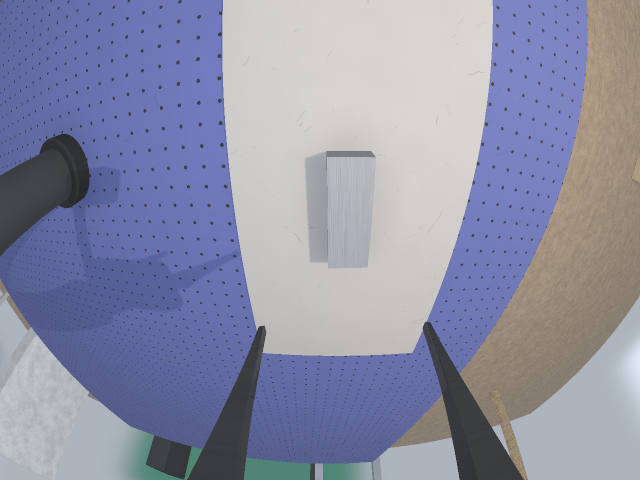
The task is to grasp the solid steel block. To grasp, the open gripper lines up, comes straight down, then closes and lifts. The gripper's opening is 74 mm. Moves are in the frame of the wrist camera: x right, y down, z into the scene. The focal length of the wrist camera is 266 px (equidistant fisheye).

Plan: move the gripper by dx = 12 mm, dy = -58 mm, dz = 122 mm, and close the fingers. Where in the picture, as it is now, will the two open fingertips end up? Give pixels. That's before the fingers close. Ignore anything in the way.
(305, 220) and (386, 220)

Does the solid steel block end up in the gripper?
Yes.
